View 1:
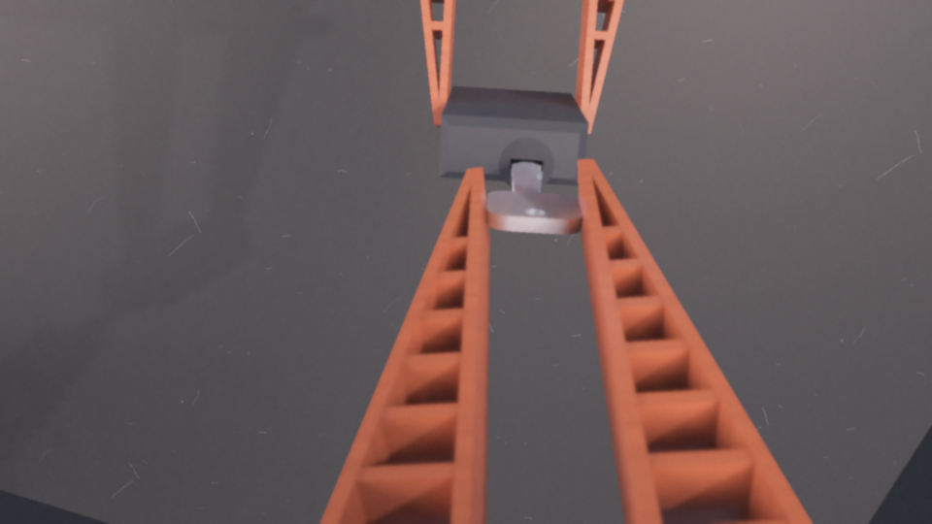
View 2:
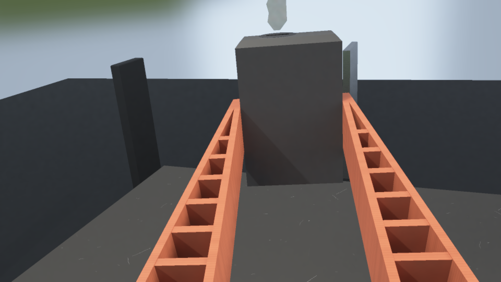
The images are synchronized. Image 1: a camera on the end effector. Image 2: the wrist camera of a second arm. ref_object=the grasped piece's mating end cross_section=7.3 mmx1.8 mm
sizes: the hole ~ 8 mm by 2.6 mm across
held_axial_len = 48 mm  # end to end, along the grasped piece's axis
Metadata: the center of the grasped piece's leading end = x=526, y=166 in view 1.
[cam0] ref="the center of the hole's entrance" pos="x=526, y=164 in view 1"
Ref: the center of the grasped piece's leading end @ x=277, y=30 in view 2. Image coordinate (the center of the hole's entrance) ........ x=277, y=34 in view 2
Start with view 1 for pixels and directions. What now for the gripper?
It's lined up and straight, so slide it straight in.

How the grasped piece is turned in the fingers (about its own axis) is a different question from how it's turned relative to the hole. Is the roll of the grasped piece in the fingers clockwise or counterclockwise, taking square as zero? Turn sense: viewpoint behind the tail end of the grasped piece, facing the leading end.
Clockwise
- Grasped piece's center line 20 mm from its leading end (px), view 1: x=529, y=186
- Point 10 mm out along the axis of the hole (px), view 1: x=527, y=174
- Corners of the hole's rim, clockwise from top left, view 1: x=510, y=158, x=543, y=160, x=542, y=171, x=509, y=169
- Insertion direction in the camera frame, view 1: [0.04, -0.34, 0.94]
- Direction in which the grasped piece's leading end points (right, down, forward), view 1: [0.04, -0.34, 0.94]
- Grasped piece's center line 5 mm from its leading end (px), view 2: x=276, y=15
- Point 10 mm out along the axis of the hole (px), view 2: x=275, y=5
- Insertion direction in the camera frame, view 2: [0.08, 0.94, 0.34]
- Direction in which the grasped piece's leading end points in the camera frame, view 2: [0.08, 0.94, 0.34]
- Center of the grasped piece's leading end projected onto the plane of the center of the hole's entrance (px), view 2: x=277, y=35
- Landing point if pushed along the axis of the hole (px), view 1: x=526, y=164
